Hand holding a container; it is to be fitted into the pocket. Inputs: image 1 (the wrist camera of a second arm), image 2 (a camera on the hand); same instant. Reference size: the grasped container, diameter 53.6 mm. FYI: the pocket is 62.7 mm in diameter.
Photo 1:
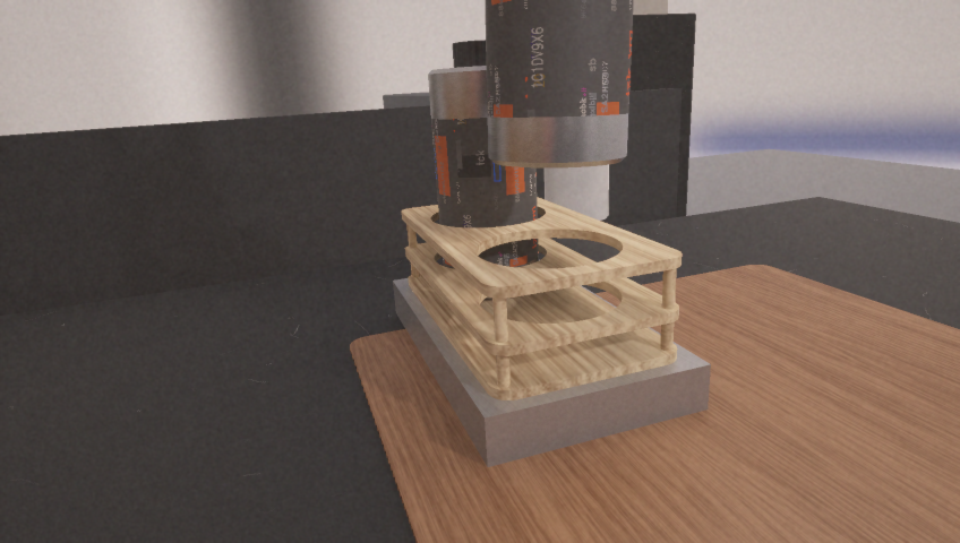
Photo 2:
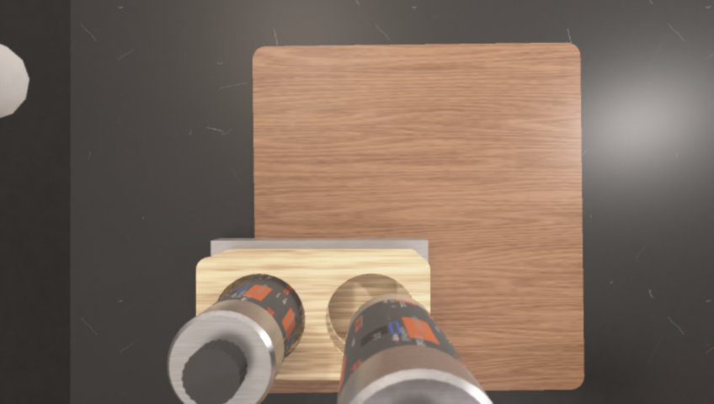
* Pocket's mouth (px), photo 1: (547, 246)
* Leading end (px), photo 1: (556, 160)
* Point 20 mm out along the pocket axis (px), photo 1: (546, 200)
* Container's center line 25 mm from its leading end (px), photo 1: (557, 94)
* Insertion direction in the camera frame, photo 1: [0.06, 0.95, 0.30]
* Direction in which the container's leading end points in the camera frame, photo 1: [0.03, 0.96, 0.28]
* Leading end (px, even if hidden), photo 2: (392, 339)
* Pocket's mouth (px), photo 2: (371, 319)
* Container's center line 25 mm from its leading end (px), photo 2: (395, 354)
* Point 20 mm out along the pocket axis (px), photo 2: (372, 328)
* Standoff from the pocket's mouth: 37.6 mm
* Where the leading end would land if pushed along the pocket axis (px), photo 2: (387, 319)
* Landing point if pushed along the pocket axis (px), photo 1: (558, 252)

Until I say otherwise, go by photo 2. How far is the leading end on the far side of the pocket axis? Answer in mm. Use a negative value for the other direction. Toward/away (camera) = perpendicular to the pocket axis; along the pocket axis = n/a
2.3

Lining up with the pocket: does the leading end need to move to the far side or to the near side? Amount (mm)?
2.3 mm to the near side

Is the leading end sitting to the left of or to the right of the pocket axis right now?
Right

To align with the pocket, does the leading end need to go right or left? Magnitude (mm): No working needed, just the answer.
10.4 mm left

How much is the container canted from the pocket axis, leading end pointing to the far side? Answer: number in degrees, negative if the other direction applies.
2.4

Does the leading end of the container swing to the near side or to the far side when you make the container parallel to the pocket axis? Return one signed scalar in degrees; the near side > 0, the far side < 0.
2.4

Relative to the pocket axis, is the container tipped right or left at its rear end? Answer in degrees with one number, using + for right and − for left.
-0.4

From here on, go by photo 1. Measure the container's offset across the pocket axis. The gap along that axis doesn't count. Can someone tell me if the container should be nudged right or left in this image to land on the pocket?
It should be nudged left.

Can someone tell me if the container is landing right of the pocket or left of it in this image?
It's landing right of it.
